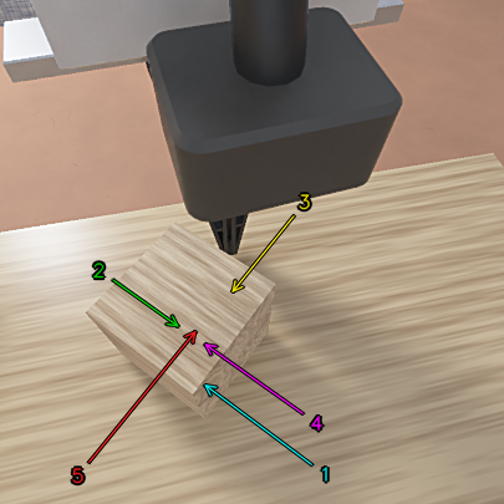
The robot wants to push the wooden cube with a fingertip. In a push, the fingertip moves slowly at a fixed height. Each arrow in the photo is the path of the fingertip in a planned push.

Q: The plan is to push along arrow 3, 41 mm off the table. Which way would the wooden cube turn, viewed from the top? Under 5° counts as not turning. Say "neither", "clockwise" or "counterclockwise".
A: clockwise
